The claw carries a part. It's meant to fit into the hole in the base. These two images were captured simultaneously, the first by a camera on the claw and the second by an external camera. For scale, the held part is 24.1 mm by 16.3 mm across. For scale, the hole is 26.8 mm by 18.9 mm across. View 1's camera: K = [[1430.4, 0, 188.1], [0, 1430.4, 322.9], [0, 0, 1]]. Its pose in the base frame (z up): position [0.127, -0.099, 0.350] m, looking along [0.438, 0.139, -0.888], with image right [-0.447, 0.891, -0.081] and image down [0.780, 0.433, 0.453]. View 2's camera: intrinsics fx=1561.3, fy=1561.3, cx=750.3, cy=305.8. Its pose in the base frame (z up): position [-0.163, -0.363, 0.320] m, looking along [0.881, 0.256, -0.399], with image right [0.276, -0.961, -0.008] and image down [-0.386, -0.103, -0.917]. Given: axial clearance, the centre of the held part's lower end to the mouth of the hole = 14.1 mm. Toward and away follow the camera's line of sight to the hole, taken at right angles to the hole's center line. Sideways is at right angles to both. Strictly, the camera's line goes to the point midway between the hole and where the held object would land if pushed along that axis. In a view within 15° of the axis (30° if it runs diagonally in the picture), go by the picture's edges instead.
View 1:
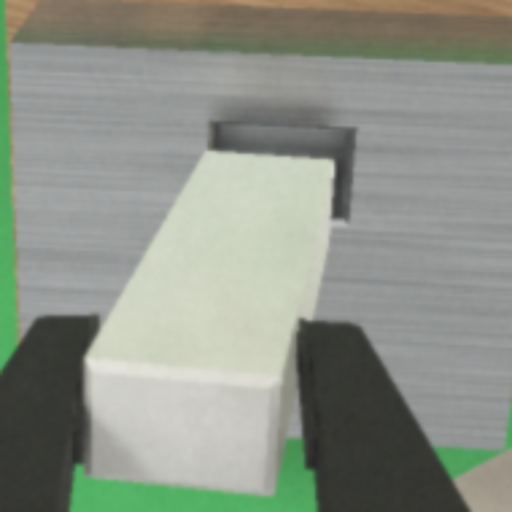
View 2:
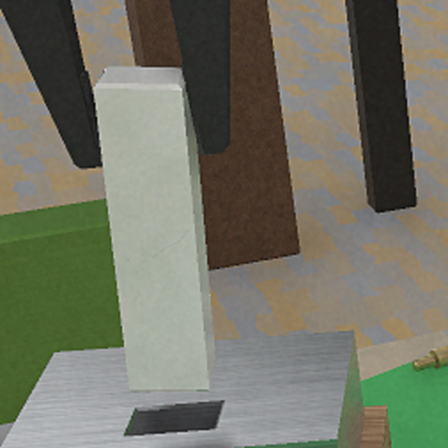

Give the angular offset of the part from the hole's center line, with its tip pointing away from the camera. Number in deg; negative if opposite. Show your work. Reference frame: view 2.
If it were straight, the part would be seen about 66° from end-on
It's seen about 59° from end-on
Its rear end leans 66 - 59 = 7° towards the camera, so its tip points away from the camera
So: +7
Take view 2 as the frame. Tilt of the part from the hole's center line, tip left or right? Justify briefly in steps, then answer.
Tip at (174, 380)
50 mm back along its center line: (159, 241)
If it were straight, that would be at (148, 235)
The difference has a component of 9.5 px right
At about 3.46 px/mm, that's 9.5 / 3.46 = 2.7 mm
Its rear end leans asin(2.7 / 50) = 3° that way, so its tip points left
So: left
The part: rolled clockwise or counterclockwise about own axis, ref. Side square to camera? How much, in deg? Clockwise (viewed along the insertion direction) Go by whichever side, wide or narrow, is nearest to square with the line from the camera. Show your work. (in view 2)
Across its tip, its midline runs from (138, 380) to (209, 379)
Square to the camera, that would run from (137, 384) to (209, 376)
So it's rolled about 11° clockwise
So: clockwise, 11°
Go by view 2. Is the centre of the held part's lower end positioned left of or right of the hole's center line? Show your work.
Tip at (174, 380), hole at (175, 418)
Gap along the axis ≈ 14.1 mm
Pushed straight in, it lands at (180, 419)
Its miss has a component of 5.3 px right
Scale that way ≈ 3.27 px/mm
Offset = 5.3 / 3.27 = 1.6 mm
So: right
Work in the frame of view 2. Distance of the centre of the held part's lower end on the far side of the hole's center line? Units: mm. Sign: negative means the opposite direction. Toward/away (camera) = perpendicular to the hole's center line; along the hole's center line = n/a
-1.4
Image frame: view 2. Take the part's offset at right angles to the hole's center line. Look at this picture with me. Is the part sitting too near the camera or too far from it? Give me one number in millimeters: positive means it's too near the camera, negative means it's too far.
+1.4 mm
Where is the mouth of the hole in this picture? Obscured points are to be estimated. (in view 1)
(279, 174)
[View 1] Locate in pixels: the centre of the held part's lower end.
(268, 195)
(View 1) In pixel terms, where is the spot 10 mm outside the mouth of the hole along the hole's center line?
(278, 193)
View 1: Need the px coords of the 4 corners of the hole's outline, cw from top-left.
(213, 125), (351, 131), (344, 221), (210, 215)
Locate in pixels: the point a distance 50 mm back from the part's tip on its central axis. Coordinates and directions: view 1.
(234, 284)
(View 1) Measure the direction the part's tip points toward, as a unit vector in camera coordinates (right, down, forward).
[0.16, -0.36, 0.92]
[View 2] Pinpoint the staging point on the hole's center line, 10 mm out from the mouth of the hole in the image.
(170, 390)
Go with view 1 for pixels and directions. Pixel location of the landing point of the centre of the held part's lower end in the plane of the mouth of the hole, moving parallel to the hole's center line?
(270, 169)
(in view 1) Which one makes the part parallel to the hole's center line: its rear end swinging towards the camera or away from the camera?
away
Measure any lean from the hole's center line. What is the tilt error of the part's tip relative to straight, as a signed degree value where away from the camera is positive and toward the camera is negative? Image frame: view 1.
+5°
